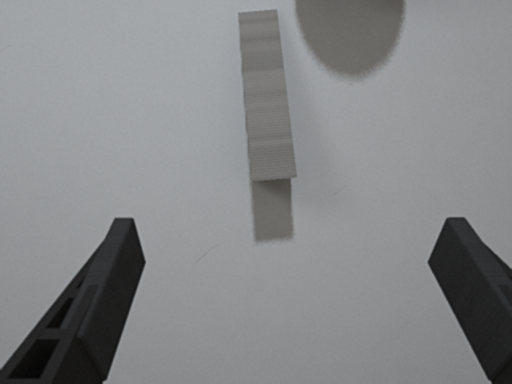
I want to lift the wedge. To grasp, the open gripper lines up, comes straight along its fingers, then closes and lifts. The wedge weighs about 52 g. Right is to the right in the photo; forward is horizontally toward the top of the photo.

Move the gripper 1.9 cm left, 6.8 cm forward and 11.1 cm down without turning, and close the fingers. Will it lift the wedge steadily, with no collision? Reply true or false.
true
